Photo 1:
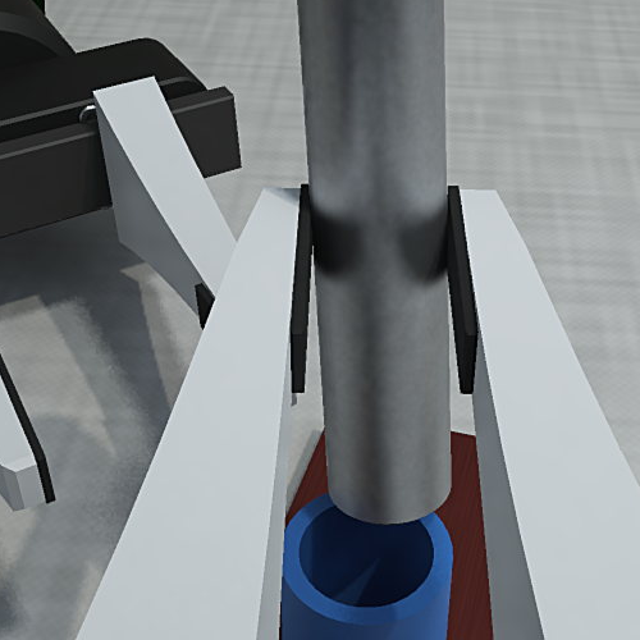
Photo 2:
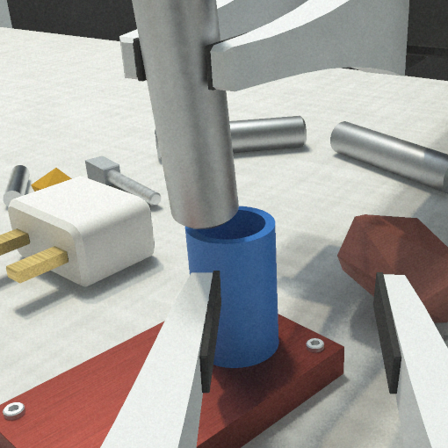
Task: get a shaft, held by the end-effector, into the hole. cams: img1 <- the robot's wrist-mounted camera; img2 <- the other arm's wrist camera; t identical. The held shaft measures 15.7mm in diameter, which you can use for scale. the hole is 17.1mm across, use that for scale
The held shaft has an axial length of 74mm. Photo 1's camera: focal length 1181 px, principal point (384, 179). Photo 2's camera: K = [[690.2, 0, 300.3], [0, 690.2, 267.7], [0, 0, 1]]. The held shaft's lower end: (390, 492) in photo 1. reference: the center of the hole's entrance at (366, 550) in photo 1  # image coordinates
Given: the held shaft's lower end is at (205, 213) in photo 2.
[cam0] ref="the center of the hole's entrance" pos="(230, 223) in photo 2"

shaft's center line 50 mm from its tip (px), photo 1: (375, 125)
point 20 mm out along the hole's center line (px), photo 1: (369, 435)
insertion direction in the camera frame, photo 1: [-0.02, 0.84, 0.54]
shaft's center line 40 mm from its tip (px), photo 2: (181, 45)
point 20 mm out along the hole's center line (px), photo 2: (225, 144)
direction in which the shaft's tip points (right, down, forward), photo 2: [0.04, 0.78, 0.63]
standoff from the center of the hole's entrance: 4.5 mm
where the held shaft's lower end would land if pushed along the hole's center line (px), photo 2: (207, 230)
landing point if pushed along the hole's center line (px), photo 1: (389, 516)

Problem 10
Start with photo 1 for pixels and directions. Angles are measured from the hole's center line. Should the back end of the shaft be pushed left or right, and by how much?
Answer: Right, 4°

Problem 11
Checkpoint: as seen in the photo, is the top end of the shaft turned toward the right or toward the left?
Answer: left

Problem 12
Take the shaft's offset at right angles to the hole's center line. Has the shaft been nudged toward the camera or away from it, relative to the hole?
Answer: Away from it

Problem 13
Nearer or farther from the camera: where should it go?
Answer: nearer

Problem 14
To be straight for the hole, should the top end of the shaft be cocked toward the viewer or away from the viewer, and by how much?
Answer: Toward the viewer, 10°

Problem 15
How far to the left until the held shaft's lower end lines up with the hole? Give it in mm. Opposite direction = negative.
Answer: +2.8

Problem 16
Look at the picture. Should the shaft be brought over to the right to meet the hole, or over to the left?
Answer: left

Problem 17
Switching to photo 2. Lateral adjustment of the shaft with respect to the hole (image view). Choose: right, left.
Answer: Right

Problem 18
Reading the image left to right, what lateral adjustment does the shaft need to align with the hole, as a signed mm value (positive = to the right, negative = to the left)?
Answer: +5.6 mm
